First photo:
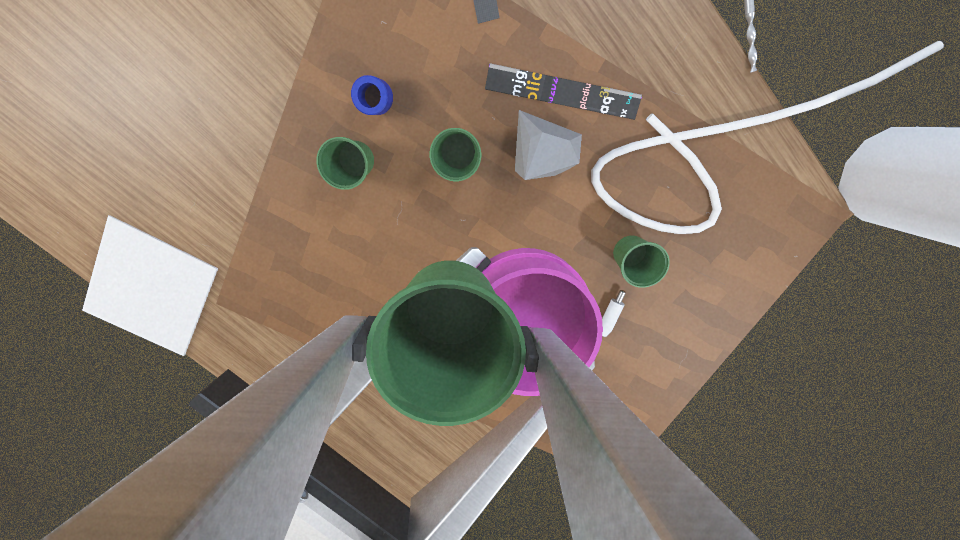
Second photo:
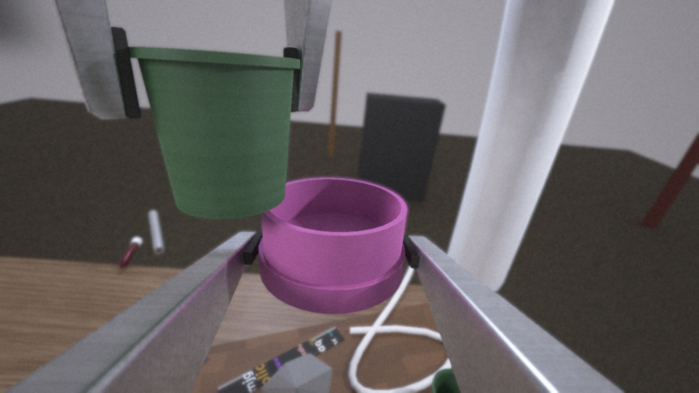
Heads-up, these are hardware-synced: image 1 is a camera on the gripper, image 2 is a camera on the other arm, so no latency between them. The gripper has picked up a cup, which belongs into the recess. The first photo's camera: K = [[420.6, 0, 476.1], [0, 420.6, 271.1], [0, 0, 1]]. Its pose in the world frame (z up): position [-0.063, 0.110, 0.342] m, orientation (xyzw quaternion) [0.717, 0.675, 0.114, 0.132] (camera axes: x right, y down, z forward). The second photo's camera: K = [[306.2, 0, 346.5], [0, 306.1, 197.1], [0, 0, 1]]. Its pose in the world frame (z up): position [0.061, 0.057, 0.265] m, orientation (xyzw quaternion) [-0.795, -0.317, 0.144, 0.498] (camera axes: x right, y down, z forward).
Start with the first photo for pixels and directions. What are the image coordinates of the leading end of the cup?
(450, 304)
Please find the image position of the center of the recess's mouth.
(534, 334)
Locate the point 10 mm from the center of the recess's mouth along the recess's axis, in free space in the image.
(539, 347)
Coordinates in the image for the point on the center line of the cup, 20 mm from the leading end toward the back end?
(448, 329)
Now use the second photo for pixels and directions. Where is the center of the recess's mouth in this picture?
(335, 200)
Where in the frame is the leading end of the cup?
(233, 196)
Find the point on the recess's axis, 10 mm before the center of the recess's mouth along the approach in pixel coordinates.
(336, 170)
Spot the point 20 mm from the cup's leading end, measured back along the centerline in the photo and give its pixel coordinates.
(227, 123)
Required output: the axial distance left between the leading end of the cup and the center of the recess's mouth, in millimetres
4.2
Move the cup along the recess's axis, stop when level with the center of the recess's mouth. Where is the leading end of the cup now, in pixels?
(234, 210)
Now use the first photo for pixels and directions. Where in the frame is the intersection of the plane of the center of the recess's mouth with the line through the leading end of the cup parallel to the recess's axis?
(450, 299)
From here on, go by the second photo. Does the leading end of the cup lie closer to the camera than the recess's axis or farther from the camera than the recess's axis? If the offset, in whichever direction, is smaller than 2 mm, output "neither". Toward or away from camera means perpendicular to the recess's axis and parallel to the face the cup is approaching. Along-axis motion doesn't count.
Closer
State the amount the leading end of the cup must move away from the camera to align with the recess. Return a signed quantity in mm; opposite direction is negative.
6.0
